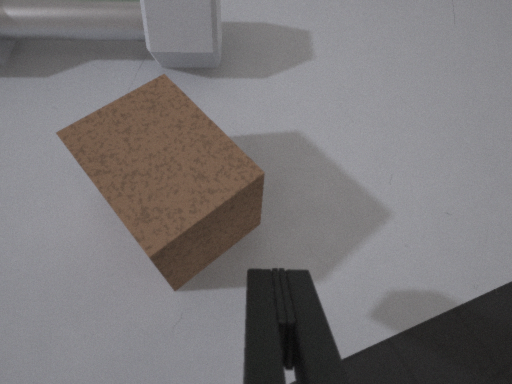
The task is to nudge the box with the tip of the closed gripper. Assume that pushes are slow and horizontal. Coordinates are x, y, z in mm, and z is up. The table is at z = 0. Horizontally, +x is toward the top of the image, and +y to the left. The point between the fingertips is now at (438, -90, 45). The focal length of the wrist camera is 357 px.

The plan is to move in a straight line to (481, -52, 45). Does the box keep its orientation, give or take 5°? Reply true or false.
true
